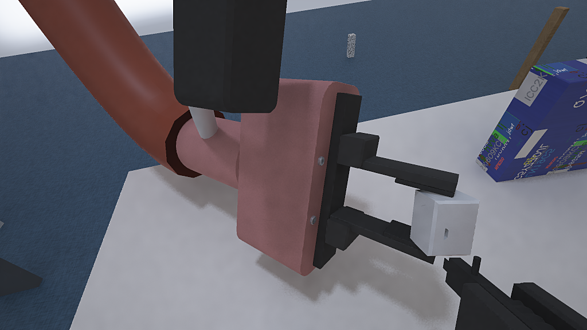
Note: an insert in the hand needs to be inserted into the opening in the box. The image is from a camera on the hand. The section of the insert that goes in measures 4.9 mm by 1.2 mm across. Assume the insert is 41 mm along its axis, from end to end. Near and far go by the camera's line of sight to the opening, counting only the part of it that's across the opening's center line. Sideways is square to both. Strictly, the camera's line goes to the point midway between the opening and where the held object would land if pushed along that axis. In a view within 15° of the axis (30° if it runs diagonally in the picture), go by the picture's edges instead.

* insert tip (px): (444, 262)
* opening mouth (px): (446, 234)
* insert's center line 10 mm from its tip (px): (462, 278)
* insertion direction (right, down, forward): [-0.04, -0.21, 0.98]
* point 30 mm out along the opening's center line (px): (512, 283)
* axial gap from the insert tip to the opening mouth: 3.0 mm
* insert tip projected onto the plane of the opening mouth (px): (440, 258)
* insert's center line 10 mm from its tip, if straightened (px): (462, 278)
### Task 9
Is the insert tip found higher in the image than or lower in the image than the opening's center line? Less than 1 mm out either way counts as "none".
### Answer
lower
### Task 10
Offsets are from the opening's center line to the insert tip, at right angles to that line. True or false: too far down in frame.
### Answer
True
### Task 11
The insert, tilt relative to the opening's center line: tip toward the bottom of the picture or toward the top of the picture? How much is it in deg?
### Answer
down, 0.3°
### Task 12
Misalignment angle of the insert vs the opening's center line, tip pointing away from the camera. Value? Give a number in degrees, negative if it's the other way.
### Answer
0.3
